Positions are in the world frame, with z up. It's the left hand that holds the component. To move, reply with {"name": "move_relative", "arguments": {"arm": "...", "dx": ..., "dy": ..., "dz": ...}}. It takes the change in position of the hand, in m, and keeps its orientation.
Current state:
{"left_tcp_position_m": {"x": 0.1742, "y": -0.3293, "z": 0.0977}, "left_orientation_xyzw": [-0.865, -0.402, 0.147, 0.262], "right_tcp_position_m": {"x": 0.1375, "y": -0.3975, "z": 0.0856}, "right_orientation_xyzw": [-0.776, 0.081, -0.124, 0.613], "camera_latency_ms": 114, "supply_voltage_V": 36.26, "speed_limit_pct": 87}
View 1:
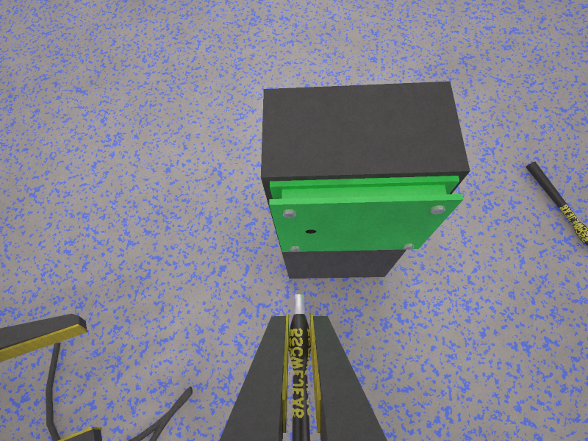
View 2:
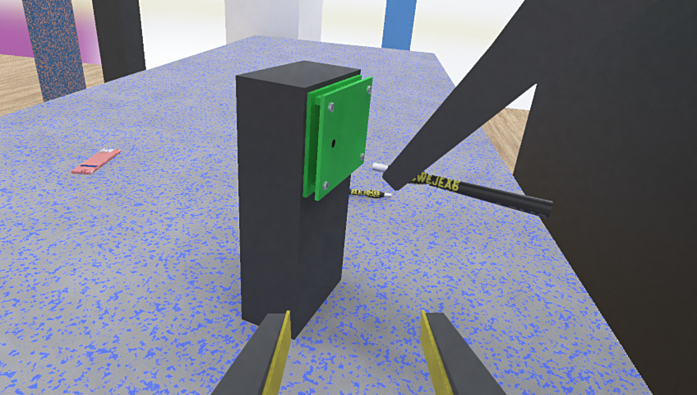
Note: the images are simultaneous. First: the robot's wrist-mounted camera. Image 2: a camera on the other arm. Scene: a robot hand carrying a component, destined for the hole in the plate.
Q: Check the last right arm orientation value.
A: [-0.776, 0.081, -0.124, 0.613]
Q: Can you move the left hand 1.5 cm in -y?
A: {"name": "move_relative", "arguments": {"arm": "left", "dx": 0.0000, "dy": -0.0150, "dz": 0.0000}}
